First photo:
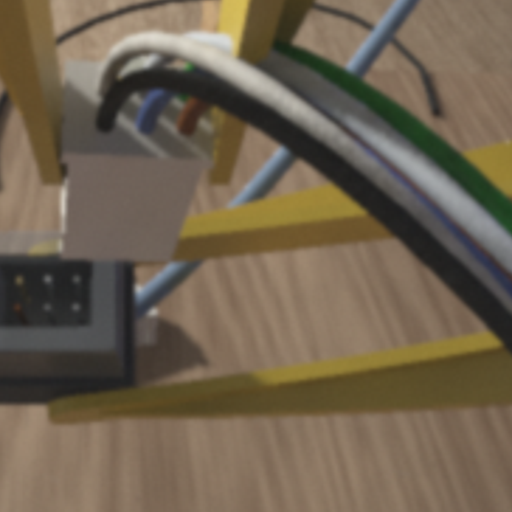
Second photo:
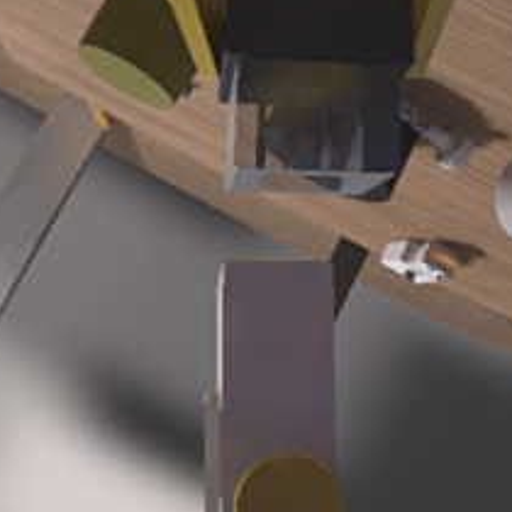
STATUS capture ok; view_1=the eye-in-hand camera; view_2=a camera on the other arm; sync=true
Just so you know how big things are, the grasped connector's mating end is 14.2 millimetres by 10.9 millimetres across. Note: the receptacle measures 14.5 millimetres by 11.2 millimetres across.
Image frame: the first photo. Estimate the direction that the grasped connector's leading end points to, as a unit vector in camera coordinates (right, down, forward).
[-0.13, 0.44, 0.89]

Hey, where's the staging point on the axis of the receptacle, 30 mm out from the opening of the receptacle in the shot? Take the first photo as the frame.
(4, 194)

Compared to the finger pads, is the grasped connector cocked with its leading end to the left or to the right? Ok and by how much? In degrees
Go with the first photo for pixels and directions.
left, 6 degrees

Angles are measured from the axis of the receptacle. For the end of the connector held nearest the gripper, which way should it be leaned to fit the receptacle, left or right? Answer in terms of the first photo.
left

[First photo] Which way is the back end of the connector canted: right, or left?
It's canted right.

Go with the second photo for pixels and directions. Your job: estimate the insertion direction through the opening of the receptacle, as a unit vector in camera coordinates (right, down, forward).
[0.02, -0.97, 0.26]

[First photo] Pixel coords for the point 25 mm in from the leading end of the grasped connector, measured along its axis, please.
(134, 126)

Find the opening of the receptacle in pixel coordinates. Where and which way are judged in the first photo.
(40, 289)

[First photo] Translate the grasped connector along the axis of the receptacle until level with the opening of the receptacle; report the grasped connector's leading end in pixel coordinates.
(120, 256)

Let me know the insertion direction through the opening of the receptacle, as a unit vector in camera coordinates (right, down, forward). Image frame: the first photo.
[0.01, 0.45, 0.89]

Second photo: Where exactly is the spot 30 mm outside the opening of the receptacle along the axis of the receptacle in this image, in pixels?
(300, 426)

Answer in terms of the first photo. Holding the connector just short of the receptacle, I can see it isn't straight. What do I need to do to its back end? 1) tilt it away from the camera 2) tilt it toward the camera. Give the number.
1

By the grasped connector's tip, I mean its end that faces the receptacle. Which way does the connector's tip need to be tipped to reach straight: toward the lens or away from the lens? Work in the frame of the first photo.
Toward the lens, by 2°.

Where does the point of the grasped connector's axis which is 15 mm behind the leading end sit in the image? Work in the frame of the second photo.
(271, 411)

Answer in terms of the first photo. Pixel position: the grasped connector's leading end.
(115, 222)

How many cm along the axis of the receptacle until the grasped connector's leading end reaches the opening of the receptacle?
1.1 cm

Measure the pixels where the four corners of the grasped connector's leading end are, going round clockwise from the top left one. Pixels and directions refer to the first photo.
(62, 183), (167, 188), (169, 262), (60, 259)

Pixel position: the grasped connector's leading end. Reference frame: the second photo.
(271, 272)

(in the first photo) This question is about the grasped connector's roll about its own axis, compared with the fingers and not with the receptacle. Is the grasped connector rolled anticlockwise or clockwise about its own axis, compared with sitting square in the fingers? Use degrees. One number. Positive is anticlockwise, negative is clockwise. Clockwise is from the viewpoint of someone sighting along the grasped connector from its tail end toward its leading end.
0

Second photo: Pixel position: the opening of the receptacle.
(305, 183)

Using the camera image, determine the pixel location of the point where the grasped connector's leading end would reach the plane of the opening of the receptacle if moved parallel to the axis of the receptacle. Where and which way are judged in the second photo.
(274, 168)

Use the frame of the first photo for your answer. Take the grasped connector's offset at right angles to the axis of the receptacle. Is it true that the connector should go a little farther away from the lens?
No

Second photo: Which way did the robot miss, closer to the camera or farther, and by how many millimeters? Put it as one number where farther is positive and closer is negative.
-12 mm

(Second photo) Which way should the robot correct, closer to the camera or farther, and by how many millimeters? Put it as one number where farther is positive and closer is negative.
+12 mm
